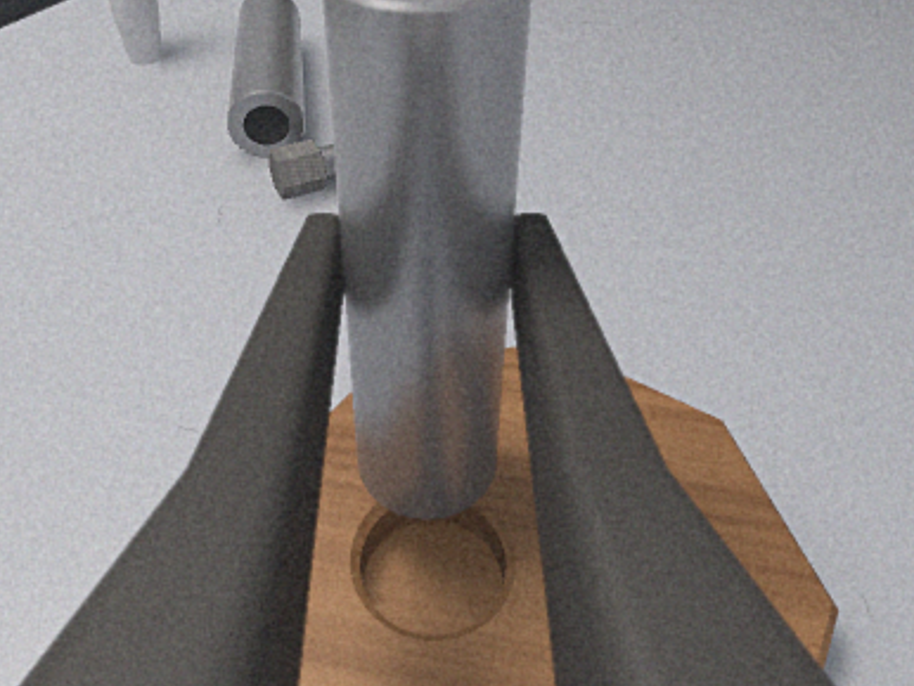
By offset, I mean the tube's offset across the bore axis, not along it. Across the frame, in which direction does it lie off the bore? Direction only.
left

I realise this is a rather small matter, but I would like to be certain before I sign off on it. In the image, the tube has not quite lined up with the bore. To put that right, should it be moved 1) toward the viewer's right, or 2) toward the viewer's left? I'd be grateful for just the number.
1

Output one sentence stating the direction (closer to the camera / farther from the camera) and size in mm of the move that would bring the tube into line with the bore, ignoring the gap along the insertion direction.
Move it 16.5 mm closer to the camera.
